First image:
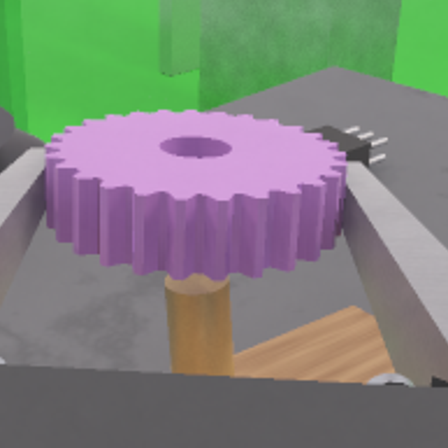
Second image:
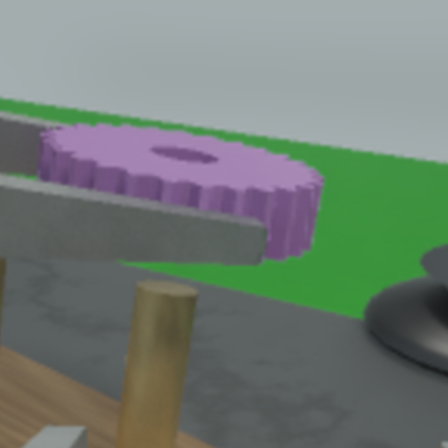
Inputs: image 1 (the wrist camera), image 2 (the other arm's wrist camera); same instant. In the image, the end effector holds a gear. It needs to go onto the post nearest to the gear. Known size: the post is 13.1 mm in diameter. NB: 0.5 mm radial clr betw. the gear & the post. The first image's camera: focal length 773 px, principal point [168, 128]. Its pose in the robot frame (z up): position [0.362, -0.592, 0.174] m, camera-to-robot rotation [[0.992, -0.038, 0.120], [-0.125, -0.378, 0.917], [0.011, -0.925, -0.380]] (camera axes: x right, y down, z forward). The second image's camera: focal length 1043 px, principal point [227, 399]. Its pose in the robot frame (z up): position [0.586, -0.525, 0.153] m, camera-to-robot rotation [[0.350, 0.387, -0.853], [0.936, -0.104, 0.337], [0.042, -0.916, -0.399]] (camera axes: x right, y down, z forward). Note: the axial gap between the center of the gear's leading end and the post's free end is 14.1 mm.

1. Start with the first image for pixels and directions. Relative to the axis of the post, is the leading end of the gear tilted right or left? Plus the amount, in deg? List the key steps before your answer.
Leading end at [192, 214]
10 mm back along its center line: [194, 165]
If it were straight, that would be at [189, 165]
The difference has a component of 5.3 px right
At about 5.17 px/mm, that's 5.3 / 5.17 = 1.0 mm
Its back end leans asin(1.0 / 10) = 6° that way, so its leading end points left
Answer: 6 deg left
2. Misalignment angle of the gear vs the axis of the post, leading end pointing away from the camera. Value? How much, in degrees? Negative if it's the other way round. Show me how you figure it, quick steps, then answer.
If it were straight, the gear would be seen about 69° from end-on
It's seen about 68° from end-on
Its back end leans 69 - 68 = 1° towards the camera, so its leading end points away from the camera
Answer: 1
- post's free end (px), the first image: [196, 279]
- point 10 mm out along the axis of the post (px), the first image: [193, 233]
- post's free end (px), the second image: [167, 287]
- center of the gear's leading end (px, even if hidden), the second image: [174, 221]
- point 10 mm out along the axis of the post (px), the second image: [173, 240]
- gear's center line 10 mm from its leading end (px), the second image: [181, 173]
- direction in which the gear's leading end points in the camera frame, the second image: [-0.16, 0.91, 0.39]
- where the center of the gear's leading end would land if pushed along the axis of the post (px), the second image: [165, 287]
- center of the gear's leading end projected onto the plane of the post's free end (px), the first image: [197, 280]
